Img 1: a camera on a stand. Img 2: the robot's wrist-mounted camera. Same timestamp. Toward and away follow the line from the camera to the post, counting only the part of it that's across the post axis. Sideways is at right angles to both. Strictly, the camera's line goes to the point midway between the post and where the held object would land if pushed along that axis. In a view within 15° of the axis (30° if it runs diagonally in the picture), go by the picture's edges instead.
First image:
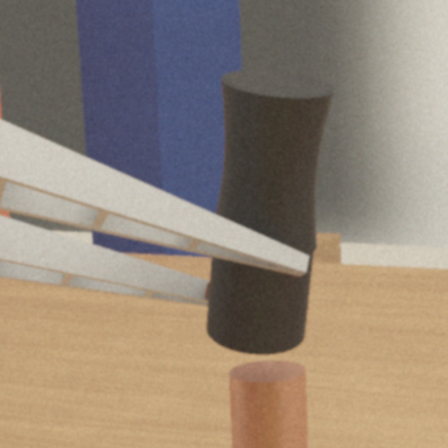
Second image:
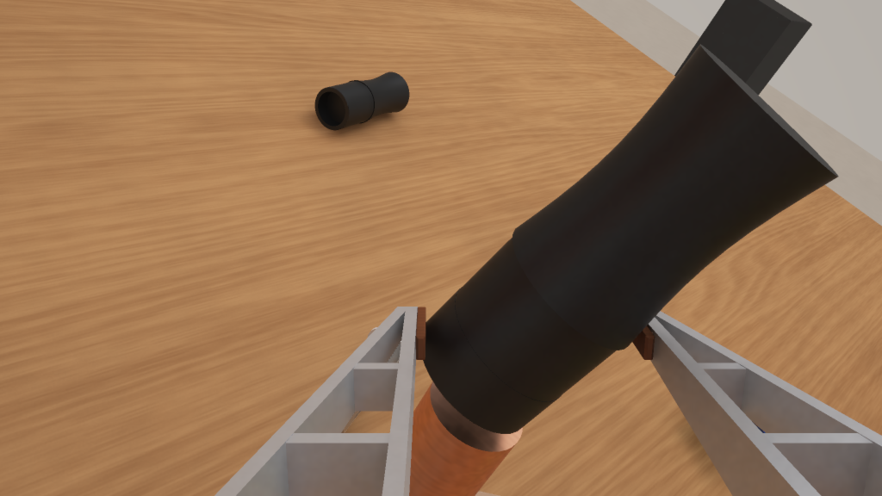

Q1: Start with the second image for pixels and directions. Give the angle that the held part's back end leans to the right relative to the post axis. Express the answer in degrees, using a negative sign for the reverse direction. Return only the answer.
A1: 12
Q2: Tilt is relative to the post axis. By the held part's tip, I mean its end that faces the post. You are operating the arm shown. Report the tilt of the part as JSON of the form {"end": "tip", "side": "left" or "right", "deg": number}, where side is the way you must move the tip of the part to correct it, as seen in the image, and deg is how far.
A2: {"end": "tip", "side": "right", "deg": 12}
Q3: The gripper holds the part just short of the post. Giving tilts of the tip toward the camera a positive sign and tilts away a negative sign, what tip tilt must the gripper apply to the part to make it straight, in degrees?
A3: -9°
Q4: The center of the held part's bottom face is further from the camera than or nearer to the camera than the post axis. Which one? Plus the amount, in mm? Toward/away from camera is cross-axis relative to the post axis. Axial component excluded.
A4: 3.5 mm nearer
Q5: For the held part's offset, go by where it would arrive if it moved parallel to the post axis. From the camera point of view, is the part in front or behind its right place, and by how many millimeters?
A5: In front, 3.5 mm
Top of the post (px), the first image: [267, 370]
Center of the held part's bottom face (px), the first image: [255, 331]
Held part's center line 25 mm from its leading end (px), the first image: [263, 249]
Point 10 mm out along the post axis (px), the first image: [266, 335]
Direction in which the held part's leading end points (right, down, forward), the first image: [-0.12, 0.92, 0.38]
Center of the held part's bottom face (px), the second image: [474, 373]
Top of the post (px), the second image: [477, 407]
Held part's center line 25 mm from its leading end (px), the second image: [562, 294]
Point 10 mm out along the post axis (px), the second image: [498, 377]
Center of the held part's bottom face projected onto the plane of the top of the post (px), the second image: [453, 404]
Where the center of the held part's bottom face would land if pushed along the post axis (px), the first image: [257, 366]
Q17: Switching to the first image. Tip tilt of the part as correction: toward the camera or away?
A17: As correction, the tip should be tilted 13° toward the camera.
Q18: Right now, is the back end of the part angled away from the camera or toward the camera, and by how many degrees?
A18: Toward the camera, 13 degrees
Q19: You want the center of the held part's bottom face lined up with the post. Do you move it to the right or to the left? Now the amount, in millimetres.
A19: 2.8 mm right
